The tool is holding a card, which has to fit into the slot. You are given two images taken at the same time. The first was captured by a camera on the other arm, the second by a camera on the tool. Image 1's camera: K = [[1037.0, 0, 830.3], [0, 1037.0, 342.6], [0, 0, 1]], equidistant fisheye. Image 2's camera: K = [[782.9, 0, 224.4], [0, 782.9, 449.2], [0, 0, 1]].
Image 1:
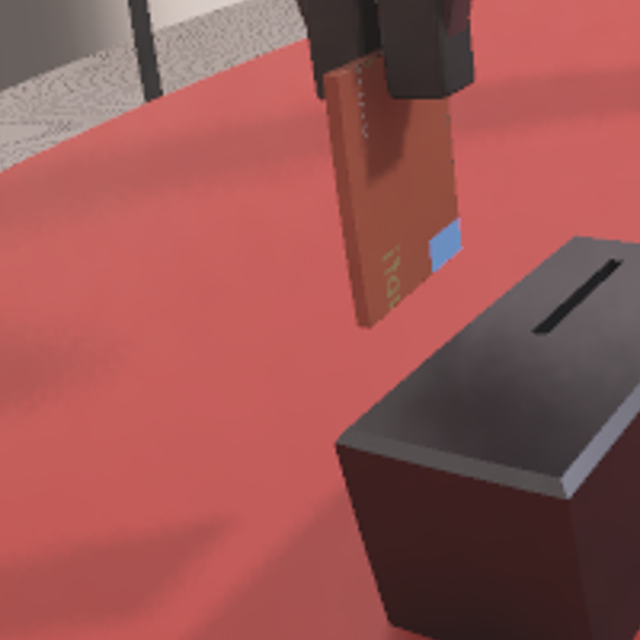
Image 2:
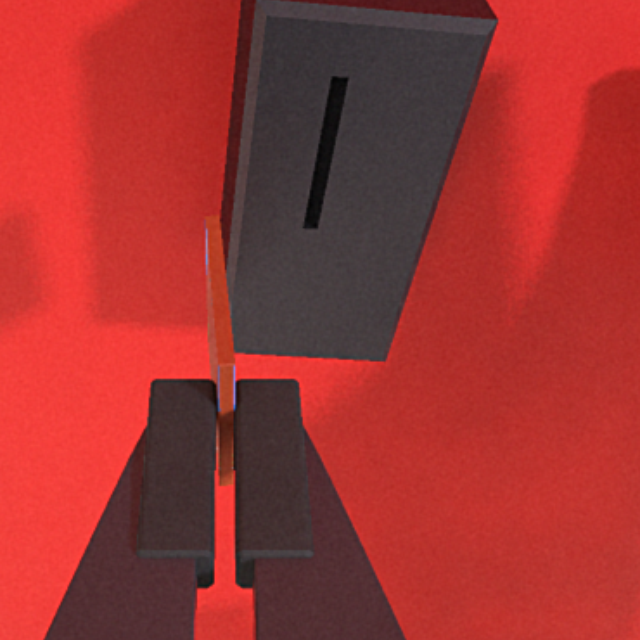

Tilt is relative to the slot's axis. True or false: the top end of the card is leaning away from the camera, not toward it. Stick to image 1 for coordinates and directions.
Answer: False
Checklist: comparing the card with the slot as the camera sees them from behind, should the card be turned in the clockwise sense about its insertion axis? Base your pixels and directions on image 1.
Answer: Yes
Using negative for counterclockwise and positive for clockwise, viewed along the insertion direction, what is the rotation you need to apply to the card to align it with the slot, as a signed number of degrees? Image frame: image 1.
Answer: +5°
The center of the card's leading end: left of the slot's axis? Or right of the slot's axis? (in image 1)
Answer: left
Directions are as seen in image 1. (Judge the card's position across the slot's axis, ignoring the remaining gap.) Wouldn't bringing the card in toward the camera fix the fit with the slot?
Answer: No
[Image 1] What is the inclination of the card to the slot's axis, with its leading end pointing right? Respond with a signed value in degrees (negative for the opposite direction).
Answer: -2
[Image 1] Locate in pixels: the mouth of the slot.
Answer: (580, 294)
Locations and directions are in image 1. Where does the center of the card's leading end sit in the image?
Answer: (412, 286)
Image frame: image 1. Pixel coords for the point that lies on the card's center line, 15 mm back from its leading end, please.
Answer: (399, 179)
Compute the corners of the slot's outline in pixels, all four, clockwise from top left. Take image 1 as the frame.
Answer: (530, 332), (610, 259), (624, 261), (546, 335)
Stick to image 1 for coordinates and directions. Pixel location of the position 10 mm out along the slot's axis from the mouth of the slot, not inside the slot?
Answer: (573, 229)
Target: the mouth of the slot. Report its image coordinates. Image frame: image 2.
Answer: (324, 158)
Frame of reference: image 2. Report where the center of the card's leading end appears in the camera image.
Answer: (213, 281)
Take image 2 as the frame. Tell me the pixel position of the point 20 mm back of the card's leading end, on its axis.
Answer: (220, 368)
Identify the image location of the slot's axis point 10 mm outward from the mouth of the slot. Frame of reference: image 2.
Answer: (331, 195)
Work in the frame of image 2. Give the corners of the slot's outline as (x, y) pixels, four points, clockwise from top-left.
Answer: (331, 75), (349, 77), (317, 229), (302, 228)
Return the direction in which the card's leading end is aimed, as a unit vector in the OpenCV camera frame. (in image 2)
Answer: [-0.07, -0.76, 0.65]
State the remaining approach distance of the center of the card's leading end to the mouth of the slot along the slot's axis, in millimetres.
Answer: 7.7 mm
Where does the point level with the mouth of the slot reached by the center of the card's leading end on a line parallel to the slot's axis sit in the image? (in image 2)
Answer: (212, 252)
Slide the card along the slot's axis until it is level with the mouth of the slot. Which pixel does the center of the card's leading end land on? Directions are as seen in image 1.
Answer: (422, 337)
